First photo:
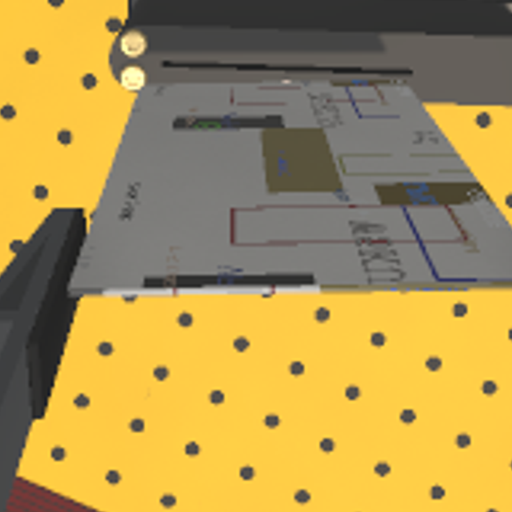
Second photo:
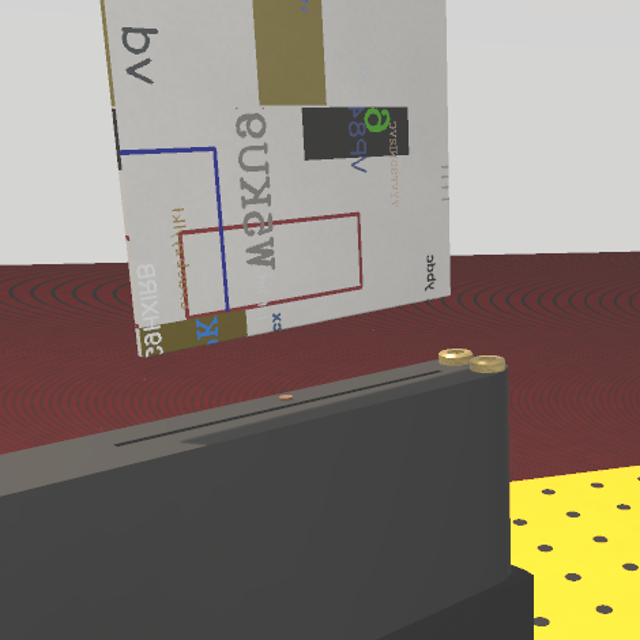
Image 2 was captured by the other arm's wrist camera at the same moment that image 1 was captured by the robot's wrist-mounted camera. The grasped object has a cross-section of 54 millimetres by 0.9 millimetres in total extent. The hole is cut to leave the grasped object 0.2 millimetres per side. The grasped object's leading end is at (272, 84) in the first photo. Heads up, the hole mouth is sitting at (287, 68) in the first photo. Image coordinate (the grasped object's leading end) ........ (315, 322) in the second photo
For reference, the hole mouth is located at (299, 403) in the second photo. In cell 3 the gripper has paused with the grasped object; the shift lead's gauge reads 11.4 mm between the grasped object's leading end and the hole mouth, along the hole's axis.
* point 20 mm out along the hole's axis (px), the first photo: (291, 97)
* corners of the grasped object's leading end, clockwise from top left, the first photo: (146, 84), (397, 79), (397, 83), (147, 88)
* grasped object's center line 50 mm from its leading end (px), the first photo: (288, 172)
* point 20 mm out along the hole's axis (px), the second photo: (290, 265)
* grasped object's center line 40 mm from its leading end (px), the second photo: (299, 29)
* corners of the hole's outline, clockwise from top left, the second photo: (120, 442), (433, 371), (438, 372), (125, 444)
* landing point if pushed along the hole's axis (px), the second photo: (320, 398)
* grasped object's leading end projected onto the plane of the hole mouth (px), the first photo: (270, 68)

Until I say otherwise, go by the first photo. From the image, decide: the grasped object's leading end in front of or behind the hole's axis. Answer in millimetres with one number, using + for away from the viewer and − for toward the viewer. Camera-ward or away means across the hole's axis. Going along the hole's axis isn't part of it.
-0.5

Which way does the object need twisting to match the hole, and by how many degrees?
Clockwise, 3°

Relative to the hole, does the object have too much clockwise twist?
No.

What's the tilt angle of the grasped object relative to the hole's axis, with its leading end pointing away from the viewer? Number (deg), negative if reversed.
2

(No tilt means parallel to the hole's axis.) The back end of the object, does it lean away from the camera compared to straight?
No

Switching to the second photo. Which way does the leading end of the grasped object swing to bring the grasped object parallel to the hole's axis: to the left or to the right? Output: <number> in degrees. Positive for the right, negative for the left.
0
